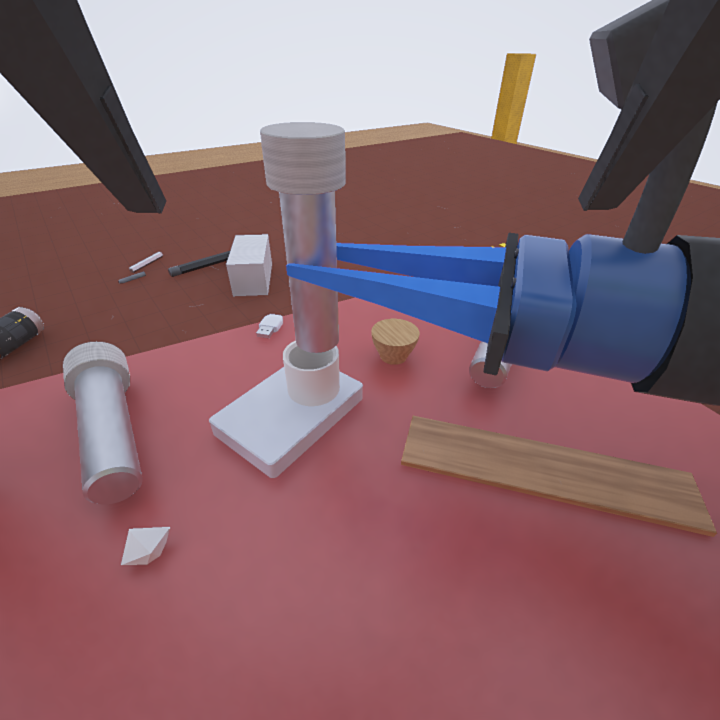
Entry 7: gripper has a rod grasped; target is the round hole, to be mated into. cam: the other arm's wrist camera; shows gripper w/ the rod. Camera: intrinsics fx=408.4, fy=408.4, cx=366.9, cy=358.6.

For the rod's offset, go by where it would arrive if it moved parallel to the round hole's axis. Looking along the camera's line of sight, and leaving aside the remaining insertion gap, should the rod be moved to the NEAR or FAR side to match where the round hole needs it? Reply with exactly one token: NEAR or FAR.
FAR

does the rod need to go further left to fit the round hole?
yes

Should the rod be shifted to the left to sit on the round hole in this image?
Yes
